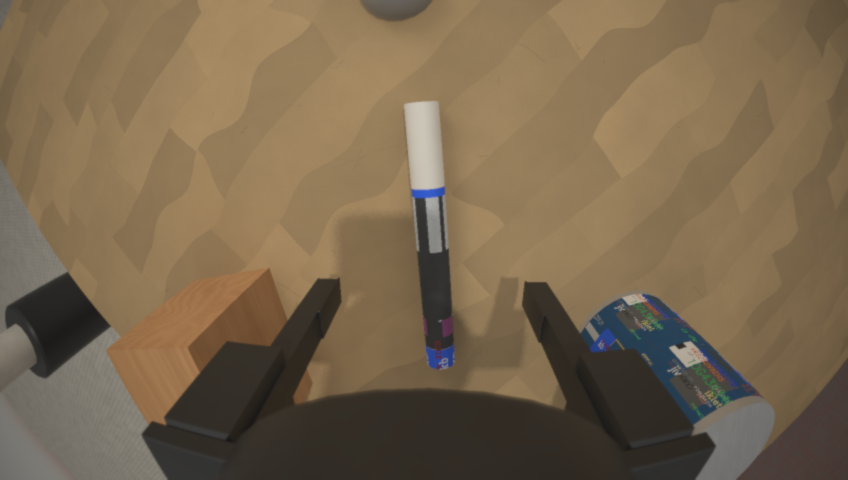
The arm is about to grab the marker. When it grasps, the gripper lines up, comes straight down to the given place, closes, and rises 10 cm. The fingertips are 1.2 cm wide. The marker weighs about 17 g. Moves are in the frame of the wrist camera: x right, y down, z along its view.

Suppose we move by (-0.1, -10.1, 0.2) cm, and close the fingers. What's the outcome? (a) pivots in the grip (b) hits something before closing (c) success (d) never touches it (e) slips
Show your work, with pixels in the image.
Open fingertips: (344, 76) and (514, 77)
Their height above the table: 0.6 cm
Way in: clear.
Between the pads: nothing. They close 0.7 cm to the side of it.
Answer: d

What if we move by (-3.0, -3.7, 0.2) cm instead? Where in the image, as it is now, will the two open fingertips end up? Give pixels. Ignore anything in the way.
(279, 208) and (455, 208)

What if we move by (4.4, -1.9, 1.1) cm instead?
(439, 247) and (601, 249)

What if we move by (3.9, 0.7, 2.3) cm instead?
(427, 298) and (580, 298)

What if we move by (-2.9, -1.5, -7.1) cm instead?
(191, 265) and (486, 274)

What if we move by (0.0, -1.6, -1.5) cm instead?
(332, 255) and (533, 258)

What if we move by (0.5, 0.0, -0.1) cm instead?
(351, 290) and (534, 293)

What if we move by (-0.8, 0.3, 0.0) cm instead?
(324, 296) and (506, 300)
